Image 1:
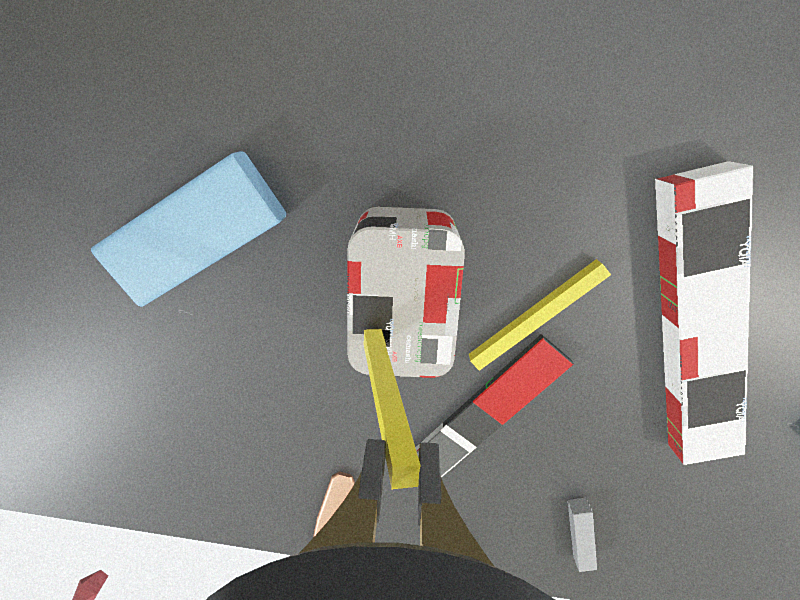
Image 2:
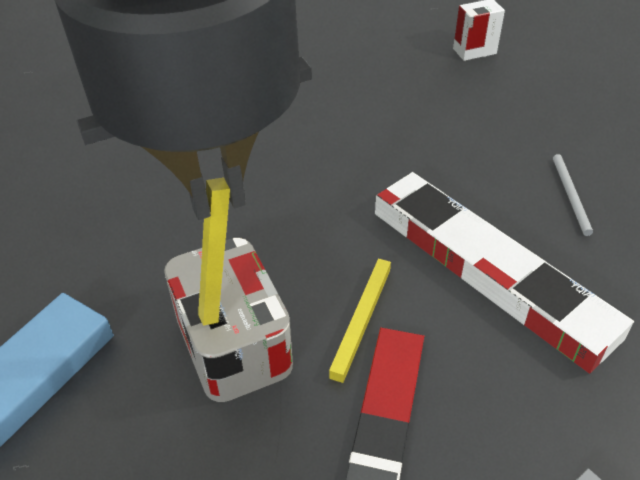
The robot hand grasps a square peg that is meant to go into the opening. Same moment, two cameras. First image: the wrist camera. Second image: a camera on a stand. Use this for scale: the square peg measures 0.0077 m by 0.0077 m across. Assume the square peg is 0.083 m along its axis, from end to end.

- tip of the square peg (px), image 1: (372, 337)
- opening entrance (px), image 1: (380, 338)
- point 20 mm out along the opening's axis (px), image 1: (377, 361)
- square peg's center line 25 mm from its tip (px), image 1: (379, 367)
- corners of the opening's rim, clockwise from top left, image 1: (371, 329), (390, 330), (389, 347), (370, 346)
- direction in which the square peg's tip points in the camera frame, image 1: [-0.16, -0.37, 0.91]
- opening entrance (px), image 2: (216, 320)
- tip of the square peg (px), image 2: (208, 318)
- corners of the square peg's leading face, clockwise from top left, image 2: (198, 314), (213, 310), (218, 322), (203, 325)
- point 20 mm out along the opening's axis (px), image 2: (211, 294)
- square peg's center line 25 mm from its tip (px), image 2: (210, 282)
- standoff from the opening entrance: 2 mm
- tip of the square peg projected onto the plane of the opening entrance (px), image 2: (208, 320)
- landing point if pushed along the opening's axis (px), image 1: (372, 335)

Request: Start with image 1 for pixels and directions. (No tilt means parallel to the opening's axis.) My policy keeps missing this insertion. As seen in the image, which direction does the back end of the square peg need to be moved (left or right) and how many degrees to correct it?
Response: Left, 11 degrees

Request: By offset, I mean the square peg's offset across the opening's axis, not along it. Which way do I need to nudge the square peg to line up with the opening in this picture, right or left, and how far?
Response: Right, 4 mm

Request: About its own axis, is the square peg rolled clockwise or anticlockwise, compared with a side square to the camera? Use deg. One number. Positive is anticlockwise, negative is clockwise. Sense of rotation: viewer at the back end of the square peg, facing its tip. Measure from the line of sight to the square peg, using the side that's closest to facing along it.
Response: -13

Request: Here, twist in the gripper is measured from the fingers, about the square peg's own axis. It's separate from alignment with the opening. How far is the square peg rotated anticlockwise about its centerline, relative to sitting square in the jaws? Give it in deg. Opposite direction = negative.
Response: 0

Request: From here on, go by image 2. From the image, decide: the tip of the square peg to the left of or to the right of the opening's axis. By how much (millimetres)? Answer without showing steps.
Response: 4 mm left
